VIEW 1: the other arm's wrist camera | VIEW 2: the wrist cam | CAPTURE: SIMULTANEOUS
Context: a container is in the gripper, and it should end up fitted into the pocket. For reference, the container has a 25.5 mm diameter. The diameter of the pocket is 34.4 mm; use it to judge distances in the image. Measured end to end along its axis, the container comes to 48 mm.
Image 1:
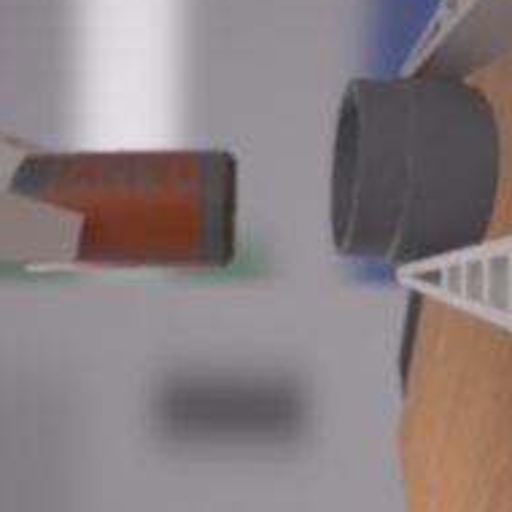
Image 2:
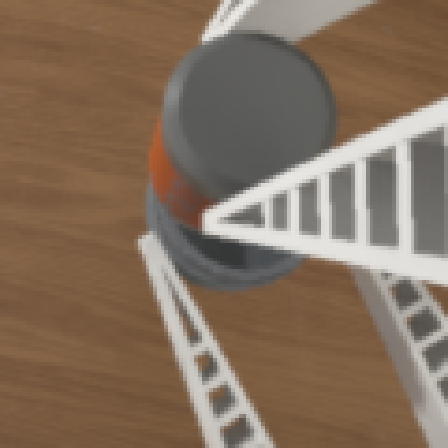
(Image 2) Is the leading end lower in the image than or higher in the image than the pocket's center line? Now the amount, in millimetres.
Higher, 0.4 mm
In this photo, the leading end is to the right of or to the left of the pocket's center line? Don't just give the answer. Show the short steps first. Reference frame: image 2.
Leading end at [213, 171], pocket at [247, 193]
Gap along the axis ≈ 22.2 mm
Pushed straight in, it lands at [198, 189]
Its miss has a component of 48.9 px to the left
Scale that way ≈ 4.52 px/mm
Offset = 48.9 / 4.52 = 10.8 mm
Answer: Left
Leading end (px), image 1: [235, 208]
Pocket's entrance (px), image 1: [343, 166]
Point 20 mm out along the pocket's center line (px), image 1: [248, 161]
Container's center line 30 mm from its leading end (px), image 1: [99, 210]
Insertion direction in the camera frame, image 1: [0.97, 0.02, 0.23]
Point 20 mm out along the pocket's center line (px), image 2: [266, 177]
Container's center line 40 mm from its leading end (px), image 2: [245, 122]
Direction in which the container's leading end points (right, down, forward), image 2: [-0.09, -0.08, 0.99]
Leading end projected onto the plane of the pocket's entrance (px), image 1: [337, 213]
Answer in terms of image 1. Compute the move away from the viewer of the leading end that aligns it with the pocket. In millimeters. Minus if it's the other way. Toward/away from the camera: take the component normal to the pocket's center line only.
-3.7
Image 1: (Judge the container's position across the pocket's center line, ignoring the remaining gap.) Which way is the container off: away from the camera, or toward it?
away
